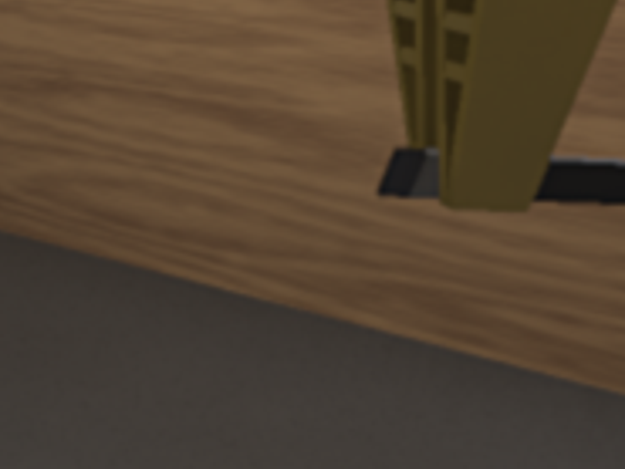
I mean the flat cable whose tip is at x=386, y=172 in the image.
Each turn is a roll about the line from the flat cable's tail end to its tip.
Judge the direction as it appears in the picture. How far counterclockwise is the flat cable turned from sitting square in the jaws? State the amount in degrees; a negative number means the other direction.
-32
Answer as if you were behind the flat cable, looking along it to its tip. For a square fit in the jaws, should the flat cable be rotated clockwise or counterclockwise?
Clockwise
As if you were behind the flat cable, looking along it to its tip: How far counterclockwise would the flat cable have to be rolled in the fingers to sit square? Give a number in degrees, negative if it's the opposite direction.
-32
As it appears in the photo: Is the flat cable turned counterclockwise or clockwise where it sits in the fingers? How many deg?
32 degrees clockwise
